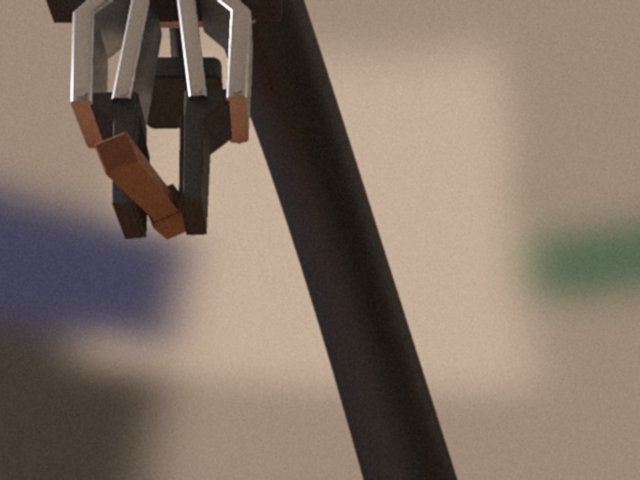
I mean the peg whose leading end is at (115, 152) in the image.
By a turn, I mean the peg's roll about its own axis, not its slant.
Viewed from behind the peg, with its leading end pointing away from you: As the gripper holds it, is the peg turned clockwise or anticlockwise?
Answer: clockwise
